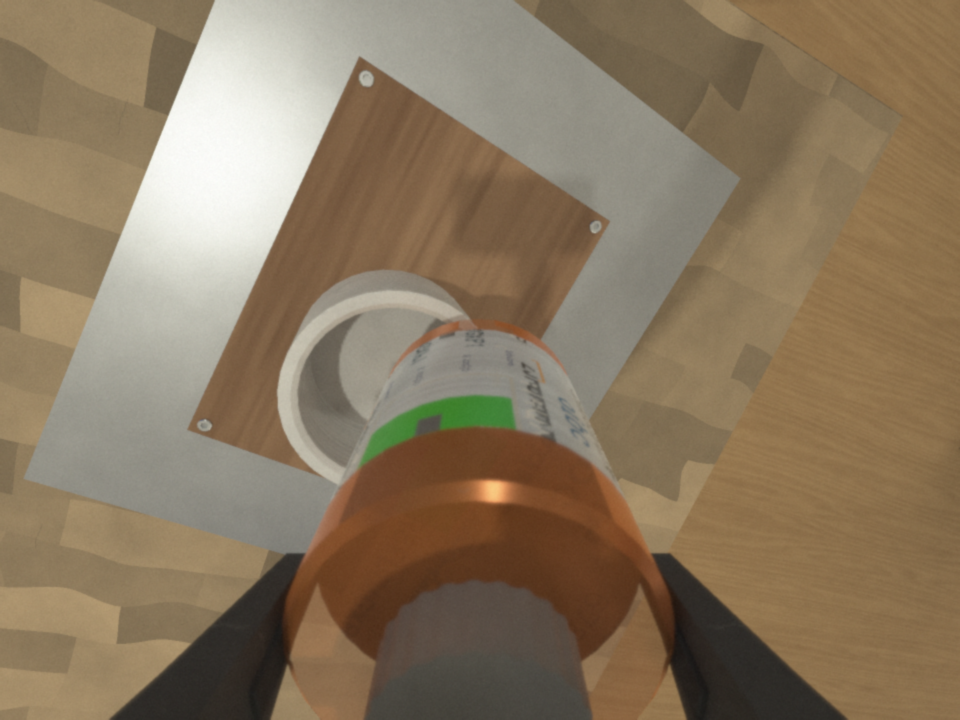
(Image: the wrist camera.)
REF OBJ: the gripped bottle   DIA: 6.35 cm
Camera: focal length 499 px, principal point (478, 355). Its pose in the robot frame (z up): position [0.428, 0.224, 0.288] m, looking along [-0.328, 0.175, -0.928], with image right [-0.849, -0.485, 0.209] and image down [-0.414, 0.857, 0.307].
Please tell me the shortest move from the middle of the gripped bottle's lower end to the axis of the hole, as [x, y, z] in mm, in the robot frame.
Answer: [24.2, 13.2, 0.0]
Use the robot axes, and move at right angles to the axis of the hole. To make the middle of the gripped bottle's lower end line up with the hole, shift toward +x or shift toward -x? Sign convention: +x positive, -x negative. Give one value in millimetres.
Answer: 24.2
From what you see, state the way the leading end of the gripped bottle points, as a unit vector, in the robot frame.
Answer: [-0.18, -0.11, -0.98]
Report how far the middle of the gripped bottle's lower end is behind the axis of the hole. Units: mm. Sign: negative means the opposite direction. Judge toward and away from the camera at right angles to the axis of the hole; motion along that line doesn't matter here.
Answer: 7.6
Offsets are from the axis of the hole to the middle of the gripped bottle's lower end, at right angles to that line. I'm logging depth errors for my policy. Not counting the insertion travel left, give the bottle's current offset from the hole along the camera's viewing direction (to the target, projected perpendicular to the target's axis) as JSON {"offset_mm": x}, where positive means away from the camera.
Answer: {"offset_mm": 7.6}
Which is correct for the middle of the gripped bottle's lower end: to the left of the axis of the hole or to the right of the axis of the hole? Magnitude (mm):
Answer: 26.5 mm right
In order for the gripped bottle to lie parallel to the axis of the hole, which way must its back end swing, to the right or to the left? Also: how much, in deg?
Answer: 12° right
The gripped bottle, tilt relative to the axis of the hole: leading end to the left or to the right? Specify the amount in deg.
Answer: 12° right
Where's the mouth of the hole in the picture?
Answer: (394, 399)
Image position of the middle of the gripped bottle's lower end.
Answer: (478, 408)
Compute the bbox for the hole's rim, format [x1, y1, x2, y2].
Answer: [296, 309, 483, 480]
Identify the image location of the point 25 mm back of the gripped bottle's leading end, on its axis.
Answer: (478, 444)
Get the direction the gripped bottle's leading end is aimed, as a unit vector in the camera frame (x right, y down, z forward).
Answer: [0.00, -0.32, 0.95]
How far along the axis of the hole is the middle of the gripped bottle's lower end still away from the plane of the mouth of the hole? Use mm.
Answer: 12.3 mm
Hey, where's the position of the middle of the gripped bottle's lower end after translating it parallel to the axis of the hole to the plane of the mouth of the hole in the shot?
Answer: (471, 394)
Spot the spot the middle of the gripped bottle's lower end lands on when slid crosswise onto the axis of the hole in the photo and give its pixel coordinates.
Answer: (396, 414)
